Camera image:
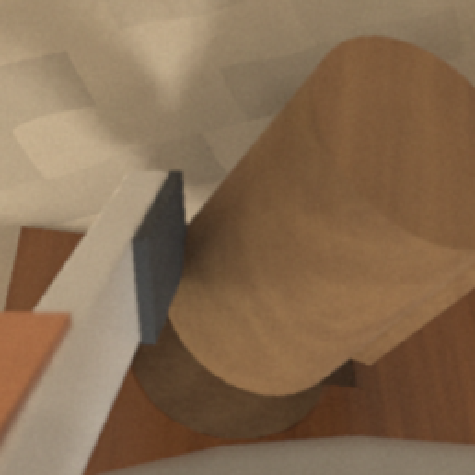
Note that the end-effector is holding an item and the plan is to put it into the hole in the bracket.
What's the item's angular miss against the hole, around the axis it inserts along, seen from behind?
6 degrees clockwise

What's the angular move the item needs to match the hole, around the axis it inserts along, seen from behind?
6 degrees counterclockwise

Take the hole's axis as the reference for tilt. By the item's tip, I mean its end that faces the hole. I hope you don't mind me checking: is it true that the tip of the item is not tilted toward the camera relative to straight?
Yes

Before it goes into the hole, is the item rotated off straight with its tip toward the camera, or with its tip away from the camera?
It's rotated with its tip away from the camera.

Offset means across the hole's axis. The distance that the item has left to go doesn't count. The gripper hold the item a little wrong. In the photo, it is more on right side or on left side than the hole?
Right side

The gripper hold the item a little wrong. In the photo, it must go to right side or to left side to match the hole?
Left side

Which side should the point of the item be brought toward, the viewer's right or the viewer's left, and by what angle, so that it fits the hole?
The viewer's right, 18°

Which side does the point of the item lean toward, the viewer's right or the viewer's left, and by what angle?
The viewer's left, 18°

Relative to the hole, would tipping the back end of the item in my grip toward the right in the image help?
No
